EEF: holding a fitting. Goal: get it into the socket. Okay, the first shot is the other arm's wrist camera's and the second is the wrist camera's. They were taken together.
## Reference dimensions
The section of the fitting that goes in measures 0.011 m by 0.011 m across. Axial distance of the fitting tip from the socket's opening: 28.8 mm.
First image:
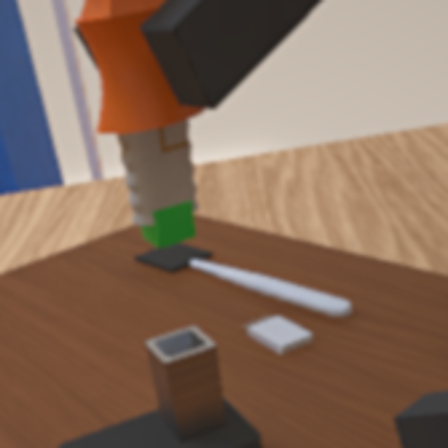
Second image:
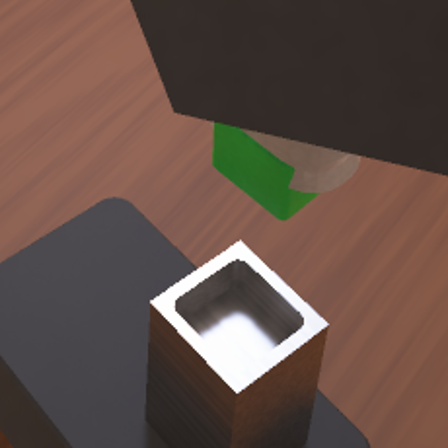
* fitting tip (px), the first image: [169, 237]
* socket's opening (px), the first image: [179, 343]
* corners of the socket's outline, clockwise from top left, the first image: [151, 342], [191, 329], [208, 344], [167, 358]
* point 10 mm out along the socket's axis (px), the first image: [174, 310]
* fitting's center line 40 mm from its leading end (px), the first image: [141, 52]
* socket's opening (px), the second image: [238, 312]
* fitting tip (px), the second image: [278, 169]
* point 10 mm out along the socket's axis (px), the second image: [244, 263]
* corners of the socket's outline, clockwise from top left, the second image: [168, 303], [239, 255], [309, 322], [237, 376]
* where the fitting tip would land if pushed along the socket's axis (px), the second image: [258, 322]
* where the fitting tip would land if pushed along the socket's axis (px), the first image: [186, 339]

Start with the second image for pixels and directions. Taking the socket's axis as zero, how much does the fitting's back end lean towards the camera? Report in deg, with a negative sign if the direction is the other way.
2

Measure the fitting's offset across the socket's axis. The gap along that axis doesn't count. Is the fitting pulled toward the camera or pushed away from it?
pulled

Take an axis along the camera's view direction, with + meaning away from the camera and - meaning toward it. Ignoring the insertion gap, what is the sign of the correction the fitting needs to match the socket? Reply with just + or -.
+

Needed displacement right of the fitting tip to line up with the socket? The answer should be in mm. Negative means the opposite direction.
-3

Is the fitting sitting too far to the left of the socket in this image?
No

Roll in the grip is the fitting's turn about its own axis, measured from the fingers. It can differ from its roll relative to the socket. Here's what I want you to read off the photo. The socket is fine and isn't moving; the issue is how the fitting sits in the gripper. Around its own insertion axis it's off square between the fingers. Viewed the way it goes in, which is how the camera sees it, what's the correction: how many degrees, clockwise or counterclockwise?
7 degrees counterclockwise

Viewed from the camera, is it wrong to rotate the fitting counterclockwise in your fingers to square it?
No

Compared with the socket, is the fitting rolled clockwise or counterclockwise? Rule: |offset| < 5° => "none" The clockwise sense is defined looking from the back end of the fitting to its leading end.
none

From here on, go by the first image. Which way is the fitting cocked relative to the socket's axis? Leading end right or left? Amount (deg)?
left, 1°

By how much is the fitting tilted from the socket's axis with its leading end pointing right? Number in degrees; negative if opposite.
-1

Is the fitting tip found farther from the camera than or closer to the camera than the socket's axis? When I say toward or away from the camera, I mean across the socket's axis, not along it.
farther

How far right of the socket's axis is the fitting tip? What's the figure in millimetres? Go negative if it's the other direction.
2
